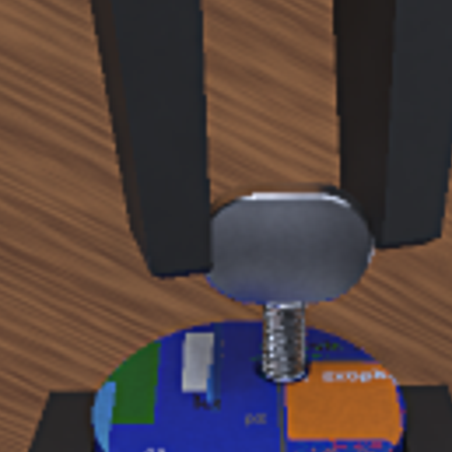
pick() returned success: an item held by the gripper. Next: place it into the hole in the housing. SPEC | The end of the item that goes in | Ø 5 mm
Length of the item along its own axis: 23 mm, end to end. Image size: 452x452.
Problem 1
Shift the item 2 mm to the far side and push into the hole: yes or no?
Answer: Yes. It's already straight, so go ahead.

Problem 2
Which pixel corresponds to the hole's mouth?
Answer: [283, 367]

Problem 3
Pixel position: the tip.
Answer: [284, 370]

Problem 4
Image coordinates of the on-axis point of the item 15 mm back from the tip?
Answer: [284, 255]

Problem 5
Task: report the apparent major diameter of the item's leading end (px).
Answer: 41

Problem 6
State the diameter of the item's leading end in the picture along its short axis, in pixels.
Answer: 24

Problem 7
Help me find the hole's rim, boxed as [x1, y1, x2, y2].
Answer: [257, 353, 308, 381]

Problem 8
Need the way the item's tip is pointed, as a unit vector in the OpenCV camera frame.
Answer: [0.01, 0.80, 0.61]

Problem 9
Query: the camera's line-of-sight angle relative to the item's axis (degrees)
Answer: 55

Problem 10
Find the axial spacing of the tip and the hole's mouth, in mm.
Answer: 1

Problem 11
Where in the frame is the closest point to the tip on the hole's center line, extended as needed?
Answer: [283, 361]

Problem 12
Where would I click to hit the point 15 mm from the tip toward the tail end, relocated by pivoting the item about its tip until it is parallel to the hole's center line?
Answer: [284, 255]

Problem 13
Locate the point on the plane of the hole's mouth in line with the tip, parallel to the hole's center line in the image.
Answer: [283, 376]
